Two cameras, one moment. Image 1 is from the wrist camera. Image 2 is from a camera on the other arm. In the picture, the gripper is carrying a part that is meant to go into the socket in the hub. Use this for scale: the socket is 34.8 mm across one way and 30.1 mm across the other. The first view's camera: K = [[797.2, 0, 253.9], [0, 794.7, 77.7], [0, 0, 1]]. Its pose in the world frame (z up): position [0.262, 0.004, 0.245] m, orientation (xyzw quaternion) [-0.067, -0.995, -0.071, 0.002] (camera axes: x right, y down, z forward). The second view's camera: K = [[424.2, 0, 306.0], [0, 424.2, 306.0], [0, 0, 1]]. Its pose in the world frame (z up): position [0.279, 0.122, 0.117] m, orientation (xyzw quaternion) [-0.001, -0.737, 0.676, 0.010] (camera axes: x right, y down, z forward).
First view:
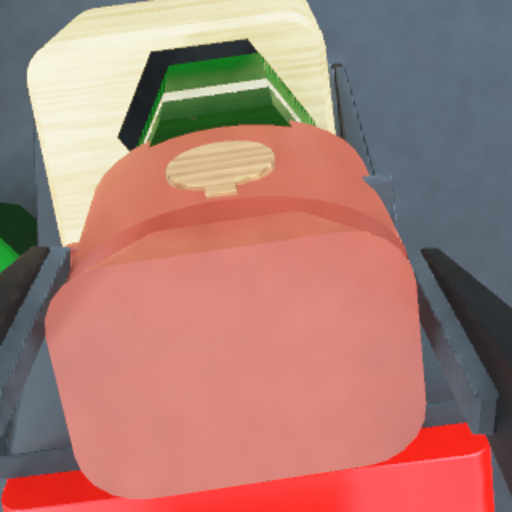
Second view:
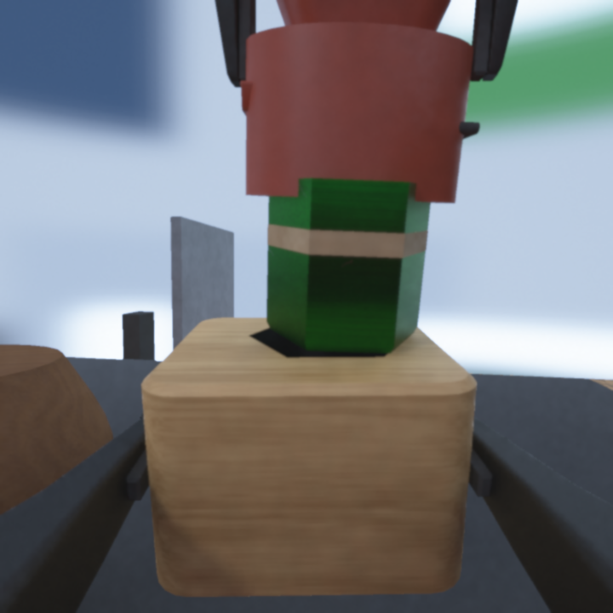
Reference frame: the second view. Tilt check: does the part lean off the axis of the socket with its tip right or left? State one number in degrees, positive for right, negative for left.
-2
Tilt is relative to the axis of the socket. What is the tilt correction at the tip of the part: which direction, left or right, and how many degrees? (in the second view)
Right, 2°
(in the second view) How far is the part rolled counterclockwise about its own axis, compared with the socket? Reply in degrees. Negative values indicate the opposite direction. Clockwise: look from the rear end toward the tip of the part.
0
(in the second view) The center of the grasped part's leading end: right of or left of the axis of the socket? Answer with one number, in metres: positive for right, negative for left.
0.0026
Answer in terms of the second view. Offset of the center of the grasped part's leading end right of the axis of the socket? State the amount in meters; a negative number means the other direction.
0.0026
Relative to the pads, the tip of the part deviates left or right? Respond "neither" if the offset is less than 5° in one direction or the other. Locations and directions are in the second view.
neither
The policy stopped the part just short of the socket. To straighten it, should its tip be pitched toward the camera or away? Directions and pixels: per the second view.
Its tip should be pitched toward the camera.
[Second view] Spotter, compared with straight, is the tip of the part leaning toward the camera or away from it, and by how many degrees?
Away from the camera, 2°
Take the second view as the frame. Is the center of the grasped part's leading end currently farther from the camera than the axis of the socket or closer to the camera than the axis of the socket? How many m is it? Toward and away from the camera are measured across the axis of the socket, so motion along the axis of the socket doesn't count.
0.0007 m closer
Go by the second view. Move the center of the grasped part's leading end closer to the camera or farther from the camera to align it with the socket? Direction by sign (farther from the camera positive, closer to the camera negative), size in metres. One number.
0.0007
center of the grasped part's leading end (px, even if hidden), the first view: (225, 129)
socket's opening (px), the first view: (211, 124)
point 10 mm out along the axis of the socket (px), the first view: (209, 143)
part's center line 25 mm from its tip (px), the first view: (229, 187)
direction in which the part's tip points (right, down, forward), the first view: [-0.06, -0.29, 0.96]
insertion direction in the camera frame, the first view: [-0.01, -0.26, 0.97]
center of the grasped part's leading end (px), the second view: (341, 330)
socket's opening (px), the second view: (329, 335)
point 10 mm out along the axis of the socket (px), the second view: (330, 288)
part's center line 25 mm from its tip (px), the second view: (349, 209)
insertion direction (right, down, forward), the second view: [0.00, 0.98, 0.20]
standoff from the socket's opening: 0.0012 m
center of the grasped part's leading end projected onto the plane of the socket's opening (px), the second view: (341, 336)
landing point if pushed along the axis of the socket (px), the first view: (225, 127)
